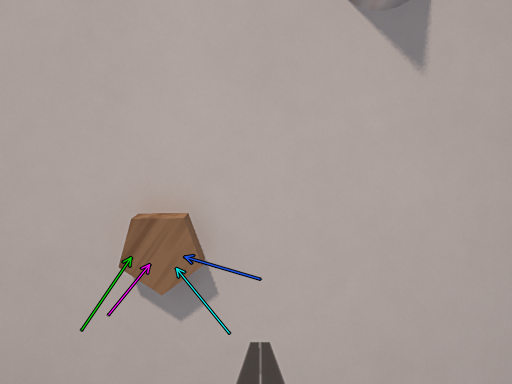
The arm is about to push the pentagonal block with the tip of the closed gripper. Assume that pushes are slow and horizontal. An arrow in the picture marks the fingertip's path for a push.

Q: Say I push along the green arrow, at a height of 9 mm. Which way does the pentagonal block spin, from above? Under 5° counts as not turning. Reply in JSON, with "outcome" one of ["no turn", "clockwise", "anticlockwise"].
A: {"outcome": "clockwise"}
